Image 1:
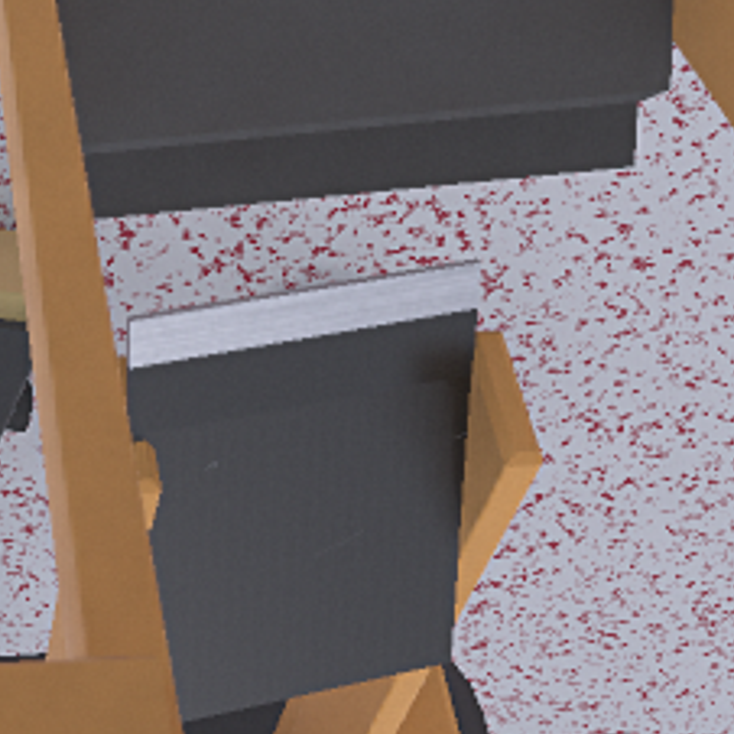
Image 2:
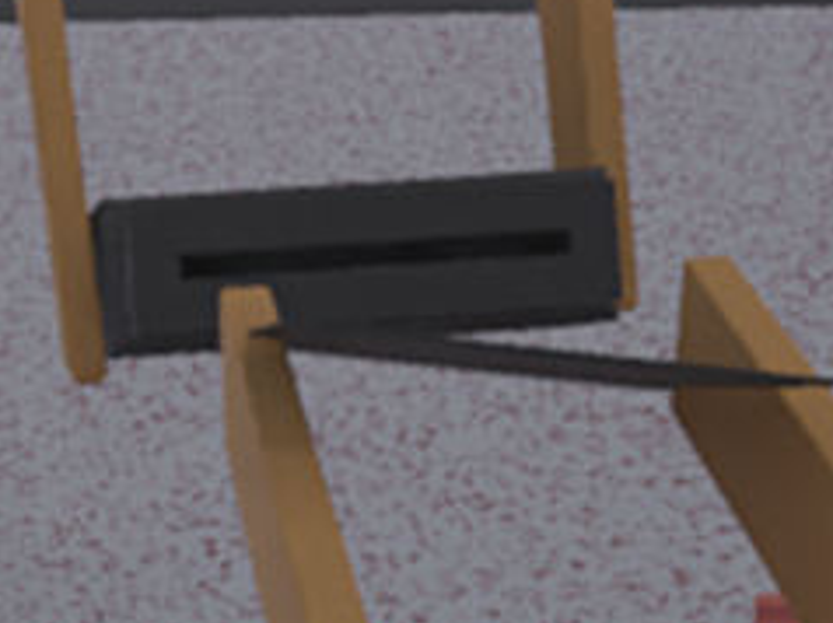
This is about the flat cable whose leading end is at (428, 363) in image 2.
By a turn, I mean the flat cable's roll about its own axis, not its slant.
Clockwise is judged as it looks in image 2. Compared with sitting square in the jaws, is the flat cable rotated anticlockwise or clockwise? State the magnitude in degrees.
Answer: 10.2 degrees clockwise

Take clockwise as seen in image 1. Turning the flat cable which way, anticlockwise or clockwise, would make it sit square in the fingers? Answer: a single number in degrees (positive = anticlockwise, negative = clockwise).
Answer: -10.2

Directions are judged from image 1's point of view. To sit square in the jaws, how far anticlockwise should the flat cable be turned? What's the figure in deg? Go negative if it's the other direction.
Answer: -10.2

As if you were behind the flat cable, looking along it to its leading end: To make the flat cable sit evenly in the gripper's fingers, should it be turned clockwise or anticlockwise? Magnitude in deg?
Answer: 10.2 degrees anticlockwise
